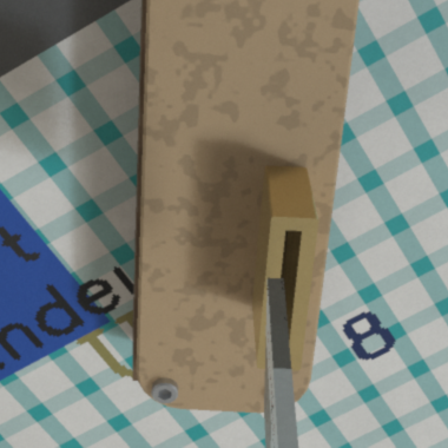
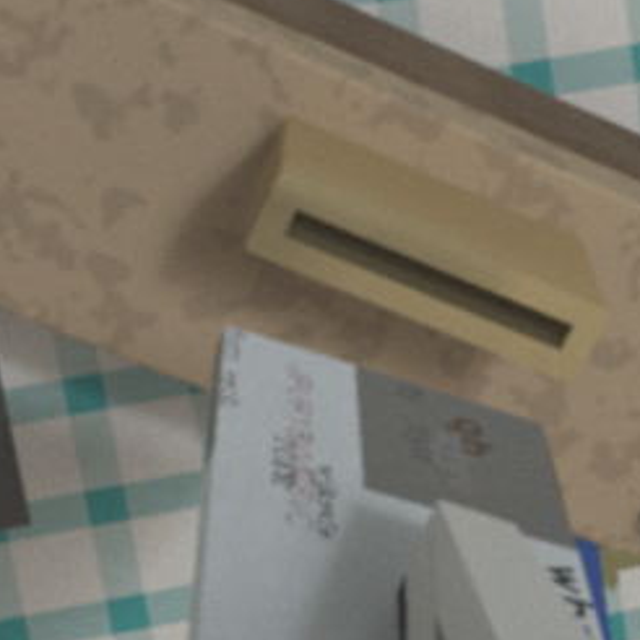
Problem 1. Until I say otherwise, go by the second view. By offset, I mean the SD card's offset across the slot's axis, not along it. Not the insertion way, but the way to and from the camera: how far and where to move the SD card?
1.4 mm closer to the camera

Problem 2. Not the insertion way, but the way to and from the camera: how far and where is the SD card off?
1.4 mm too far from the camera

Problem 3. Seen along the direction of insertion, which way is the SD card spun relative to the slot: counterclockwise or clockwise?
It's spun counterclockwise.

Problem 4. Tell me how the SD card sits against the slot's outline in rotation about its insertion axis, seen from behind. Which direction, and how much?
Counterclockwise, 4 degrees

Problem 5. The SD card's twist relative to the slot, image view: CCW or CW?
CCW

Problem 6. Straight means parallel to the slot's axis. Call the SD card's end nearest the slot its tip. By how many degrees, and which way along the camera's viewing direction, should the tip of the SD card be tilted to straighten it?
3° away from the camera

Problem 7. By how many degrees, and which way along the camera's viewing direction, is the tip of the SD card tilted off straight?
3° toward the camera

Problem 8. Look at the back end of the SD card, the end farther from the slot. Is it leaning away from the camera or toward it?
Away

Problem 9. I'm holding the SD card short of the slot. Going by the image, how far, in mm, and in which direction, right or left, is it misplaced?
4.3 mm, left

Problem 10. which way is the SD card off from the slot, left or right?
left

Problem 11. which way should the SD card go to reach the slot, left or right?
right

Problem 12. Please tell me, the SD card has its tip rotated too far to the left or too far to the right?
Too far to the left.

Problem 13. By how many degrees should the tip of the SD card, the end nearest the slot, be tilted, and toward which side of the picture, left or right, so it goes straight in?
2° to the right

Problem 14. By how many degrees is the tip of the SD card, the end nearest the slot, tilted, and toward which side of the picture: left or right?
2° to the left
